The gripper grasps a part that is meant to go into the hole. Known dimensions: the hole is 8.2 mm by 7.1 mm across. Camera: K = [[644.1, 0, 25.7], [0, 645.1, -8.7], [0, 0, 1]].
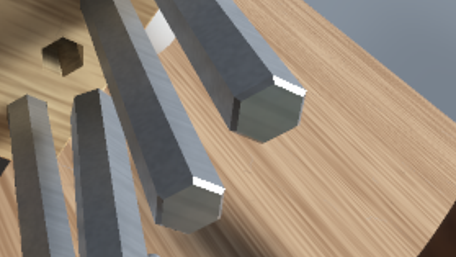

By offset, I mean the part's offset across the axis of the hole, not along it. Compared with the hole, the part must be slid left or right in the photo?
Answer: Left
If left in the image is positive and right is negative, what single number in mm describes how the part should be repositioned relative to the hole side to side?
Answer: +2.7 mm
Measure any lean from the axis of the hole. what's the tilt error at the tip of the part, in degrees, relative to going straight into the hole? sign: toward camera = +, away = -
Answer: -5°
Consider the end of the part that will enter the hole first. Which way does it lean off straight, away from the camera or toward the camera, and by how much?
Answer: Away from the camera, 5°
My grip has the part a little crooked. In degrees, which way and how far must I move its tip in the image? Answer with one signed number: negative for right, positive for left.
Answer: 5°
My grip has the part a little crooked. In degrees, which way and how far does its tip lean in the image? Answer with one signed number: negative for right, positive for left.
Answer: -5°
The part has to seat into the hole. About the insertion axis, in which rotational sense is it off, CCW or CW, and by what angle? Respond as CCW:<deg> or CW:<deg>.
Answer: CW:9
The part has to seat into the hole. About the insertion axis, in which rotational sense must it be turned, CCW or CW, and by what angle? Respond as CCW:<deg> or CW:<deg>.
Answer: CCW:9
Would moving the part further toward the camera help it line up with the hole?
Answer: Yes
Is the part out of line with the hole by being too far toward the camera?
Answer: No
